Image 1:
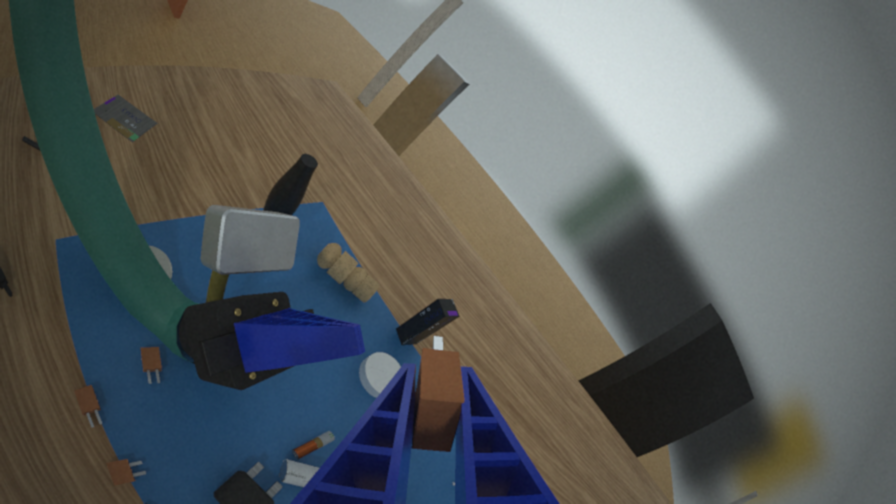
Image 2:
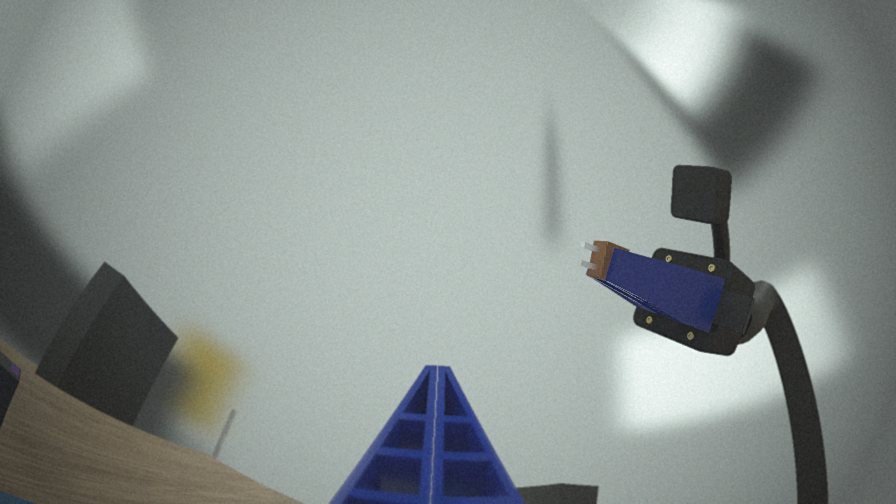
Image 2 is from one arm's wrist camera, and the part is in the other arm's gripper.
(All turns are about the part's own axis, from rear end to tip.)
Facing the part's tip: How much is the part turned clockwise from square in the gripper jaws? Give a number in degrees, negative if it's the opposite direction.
-6
